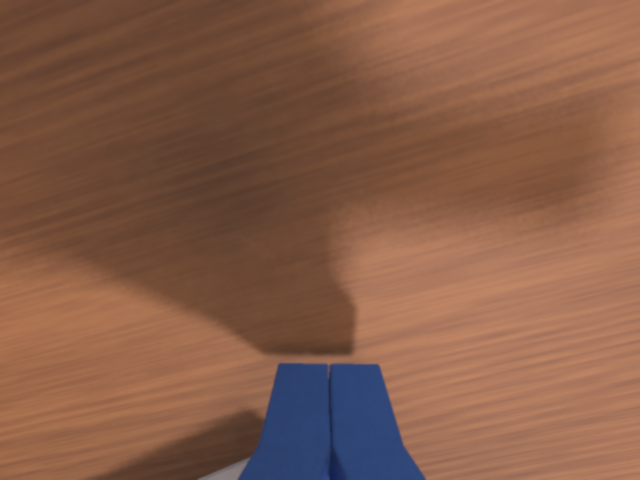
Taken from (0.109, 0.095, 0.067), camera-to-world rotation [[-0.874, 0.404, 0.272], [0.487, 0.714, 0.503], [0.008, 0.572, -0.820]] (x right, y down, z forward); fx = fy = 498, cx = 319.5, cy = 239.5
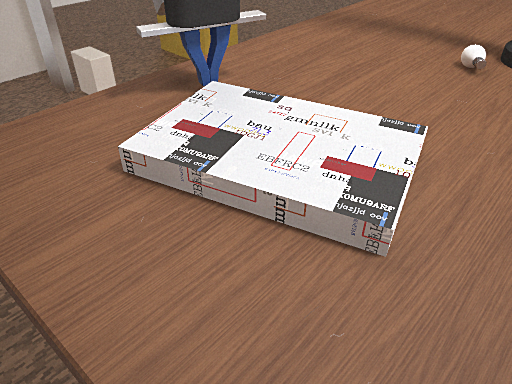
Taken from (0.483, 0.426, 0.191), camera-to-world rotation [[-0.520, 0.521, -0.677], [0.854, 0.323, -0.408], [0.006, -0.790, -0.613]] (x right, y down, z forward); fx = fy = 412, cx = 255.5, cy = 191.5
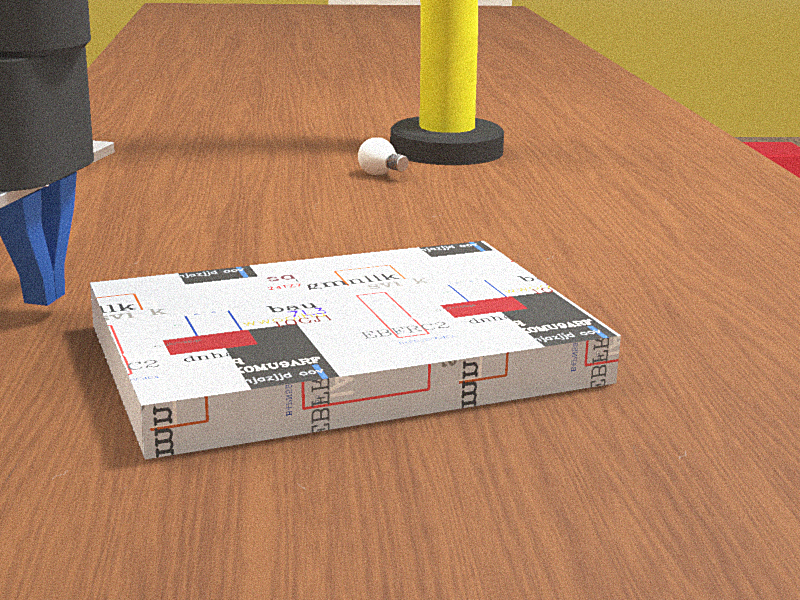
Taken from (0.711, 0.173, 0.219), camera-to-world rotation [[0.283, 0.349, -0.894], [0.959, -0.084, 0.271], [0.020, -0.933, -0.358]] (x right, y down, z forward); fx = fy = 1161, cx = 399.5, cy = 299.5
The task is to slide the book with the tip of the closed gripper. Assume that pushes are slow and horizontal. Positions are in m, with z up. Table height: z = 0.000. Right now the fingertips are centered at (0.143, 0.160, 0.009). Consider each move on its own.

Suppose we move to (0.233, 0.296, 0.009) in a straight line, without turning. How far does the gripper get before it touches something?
About 0.024 m

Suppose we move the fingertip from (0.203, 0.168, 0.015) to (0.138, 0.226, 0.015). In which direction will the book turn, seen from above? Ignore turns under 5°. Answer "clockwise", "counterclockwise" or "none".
clockwise

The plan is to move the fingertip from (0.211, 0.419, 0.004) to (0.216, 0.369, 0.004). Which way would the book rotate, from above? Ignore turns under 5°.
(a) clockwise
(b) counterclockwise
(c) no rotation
c

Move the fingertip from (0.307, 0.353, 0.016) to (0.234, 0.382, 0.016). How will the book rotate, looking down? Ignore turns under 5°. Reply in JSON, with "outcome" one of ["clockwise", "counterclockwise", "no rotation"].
{"outcome": "counterclockwise"}

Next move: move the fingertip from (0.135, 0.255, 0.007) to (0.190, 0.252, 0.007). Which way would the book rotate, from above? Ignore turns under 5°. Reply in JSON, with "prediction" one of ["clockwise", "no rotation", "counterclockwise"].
{"prediction": "counterclockwise"}

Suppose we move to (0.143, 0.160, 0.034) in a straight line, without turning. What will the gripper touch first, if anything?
Nothing

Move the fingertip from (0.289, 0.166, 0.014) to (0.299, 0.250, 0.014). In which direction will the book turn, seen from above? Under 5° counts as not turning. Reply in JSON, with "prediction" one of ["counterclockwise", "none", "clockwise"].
{"prediction": "counterclockwise"}

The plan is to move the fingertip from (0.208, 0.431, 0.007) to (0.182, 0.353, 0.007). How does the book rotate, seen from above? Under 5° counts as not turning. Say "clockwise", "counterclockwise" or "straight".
counterclockwise

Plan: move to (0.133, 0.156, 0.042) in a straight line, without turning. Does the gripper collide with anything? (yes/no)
no

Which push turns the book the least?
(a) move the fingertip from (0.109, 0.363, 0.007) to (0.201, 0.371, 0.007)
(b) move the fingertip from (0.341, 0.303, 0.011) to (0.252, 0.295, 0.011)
(b)
